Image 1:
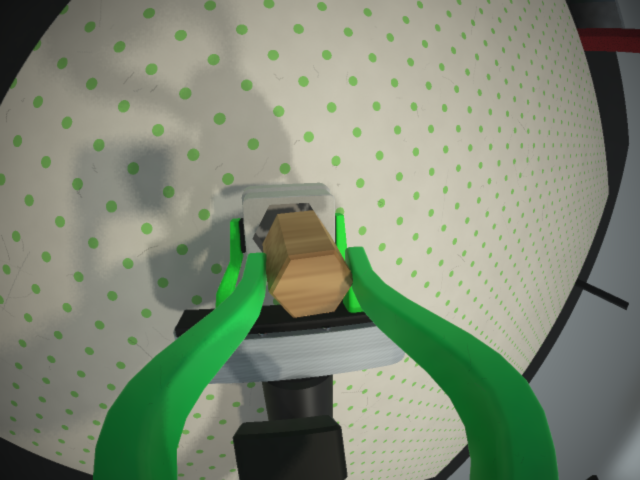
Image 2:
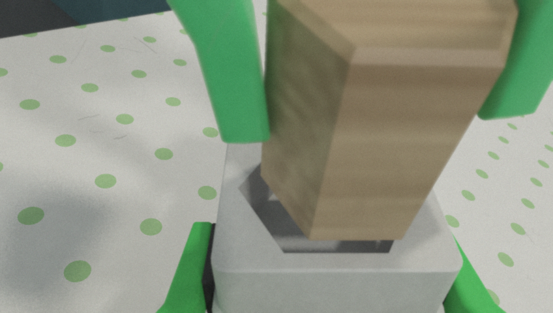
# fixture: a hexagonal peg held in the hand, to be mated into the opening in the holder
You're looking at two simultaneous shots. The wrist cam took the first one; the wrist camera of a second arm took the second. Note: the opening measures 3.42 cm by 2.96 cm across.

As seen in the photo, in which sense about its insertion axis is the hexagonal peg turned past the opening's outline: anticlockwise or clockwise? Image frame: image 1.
anticlockwise

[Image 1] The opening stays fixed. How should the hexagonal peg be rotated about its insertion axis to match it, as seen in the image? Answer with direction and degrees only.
clockwise 2.1 degrees

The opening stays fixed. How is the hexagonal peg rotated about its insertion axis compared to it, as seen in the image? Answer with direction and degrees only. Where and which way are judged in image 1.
counterclockwise 2.1 degrees

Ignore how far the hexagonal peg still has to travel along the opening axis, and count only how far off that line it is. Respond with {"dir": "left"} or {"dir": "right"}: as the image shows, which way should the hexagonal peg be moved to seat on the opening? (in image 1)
{"dir": "left"}

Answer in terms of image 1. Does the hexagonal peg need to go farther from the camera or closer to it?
Closer to the camera, by 1.0 mm.

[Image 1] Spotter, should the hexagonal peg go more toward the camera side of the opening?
Yes

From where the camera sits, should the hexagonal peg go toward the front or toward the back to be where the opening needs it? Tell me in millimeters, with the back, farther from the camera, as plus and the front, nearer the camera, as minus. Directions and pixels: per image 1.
-1.0 mm

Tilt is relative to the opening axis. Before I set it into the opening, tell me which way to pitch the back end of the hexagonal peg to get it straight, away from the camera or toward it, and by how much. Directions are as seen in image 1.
Toward the camera by 8.8°

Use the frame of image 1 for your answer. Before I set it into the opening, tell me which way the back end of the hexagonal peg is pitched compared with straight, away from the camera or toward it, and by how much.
Away from the camera by 8.8°
